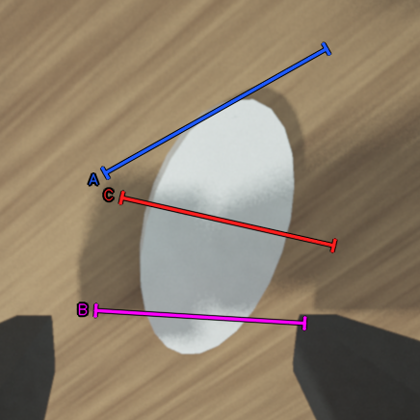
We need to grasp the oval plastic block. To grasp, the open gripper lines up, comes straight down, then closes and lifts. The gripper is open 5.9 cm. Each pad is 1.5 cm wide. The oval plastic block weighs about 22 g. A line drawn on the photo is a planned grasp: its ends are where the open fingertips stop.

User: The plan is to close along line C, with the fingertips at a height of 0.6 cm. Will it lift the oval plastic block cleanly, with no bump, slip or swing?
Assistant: Yes
